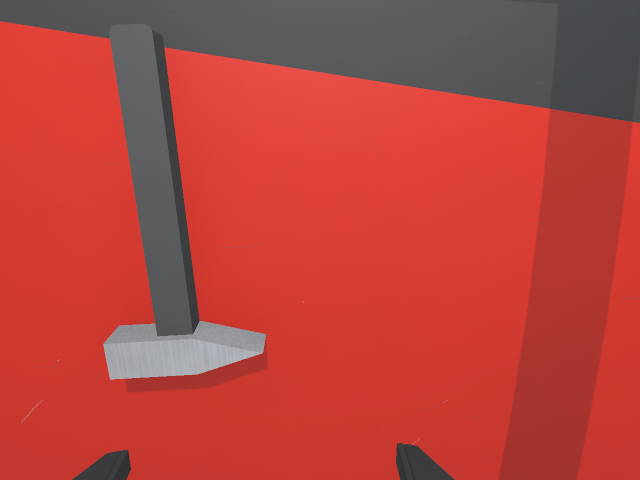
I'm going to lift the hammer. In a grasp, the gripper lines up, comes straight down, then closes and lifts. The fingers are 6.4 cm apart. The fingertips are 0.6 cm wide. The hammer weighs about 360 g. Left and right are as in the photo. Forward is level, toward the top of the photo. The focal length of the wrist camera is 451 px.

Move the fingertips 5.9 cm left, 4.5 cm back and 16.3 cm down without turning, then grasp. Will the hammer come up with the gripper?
Yes

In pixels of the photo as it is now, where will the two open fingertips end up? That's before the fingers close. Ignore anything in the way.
(138, 324) and (244, 322)

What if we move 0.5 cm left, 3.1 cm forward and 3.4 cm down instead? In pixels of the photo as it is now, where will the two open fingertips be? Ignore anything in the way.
(142, 284) and (360, 282)

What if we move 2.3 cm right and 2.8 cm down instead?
(243, 387) and (453, 383)

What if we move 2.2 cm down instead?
(158, 401) and (380, 397)

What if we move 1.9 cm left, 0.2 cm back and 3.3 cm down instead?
(108, 388) and (316, 384)

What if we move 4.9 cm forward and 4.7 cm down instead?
(168, 215) and (373, 213)

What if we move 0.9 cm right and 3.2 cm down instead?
(196, 381) and (403, 377)
